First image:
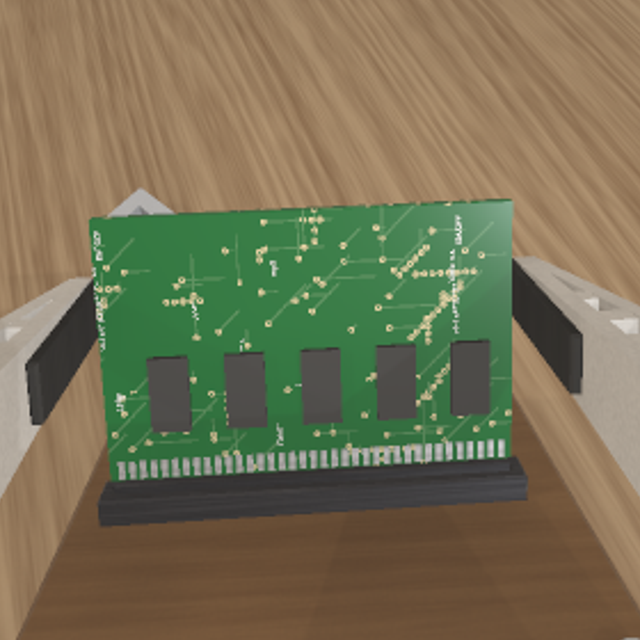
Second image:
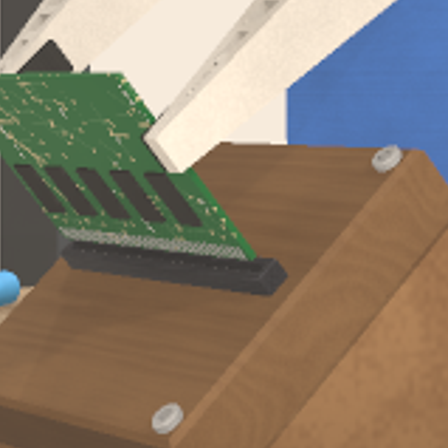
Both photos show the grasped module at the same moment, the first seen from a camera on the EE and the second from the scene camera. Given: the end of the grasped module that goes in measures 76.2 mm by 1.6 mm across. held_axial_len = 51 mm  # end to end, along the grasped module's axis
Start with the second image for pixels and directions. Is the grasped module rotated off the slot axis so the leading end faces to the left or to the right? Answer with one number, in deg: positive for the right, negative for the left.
0
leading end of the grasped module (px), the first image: (313, 467)
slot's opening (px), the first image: (314, 477)
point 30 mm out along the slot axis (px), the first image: (308, 330)
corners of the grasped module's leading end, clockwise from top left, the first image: (121, 476), (500, 453), (502, 458), (119, 481)
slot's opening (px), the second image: (159, 255)
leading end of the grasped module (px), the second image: (154, 246)
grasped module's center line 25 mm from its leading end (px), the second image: (92, 163)
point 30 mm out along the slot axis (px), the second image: (84, 155)
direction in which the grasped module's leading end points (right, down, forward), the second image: [0.57, 0.77, 0.29]
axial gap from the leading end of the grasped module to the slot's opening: 2.4 mm
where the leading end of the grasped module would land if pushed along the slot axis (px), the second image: (160, 254)
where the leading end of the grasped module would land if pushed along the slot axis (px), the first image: (313, 478)
